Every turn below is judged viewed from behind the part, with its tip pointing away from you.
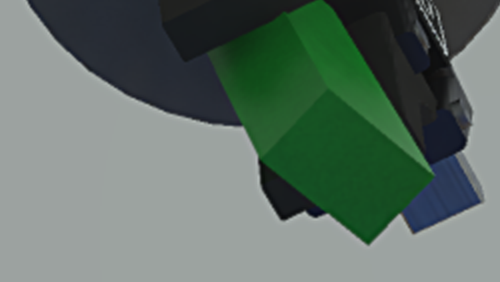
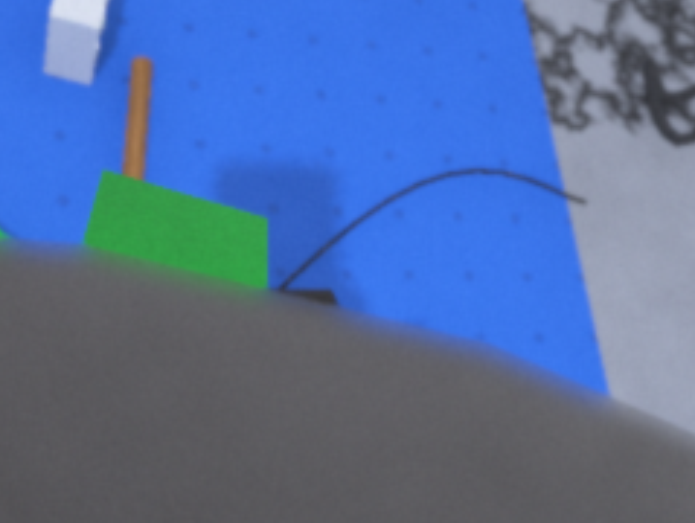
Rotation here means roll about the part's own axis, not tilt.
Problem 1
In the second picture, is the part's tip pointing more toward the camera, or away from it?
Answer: away
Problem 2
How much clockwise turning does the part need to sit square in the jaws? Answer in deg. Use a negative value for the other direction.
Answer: -18.4
